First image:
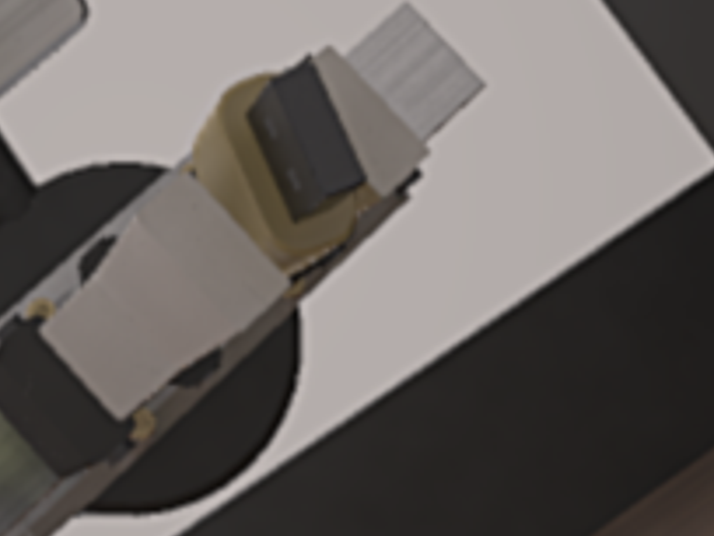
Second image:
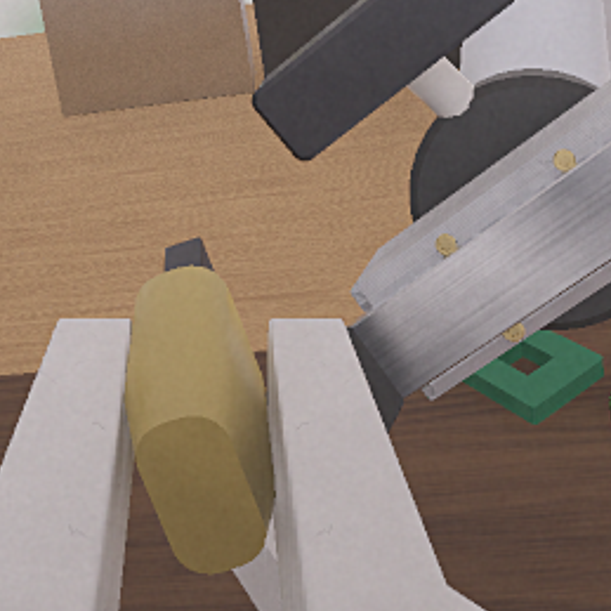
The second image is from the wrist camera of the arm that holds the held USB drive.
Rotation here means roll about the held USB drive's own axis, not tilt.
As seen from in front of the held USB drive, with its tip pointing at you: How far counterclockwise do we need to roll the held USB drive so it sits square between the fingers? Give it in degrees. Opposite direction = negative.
20
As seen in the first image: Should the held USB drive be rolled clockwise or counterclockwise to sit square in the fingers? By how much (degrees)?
20° counterclockwise
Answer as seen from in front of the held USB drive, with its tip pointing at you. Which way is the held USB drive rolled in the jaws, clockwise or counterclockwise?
Clockwise
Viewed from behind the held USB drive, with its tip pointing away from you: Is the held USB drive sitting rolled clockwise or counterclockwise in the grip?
Counterclockwise
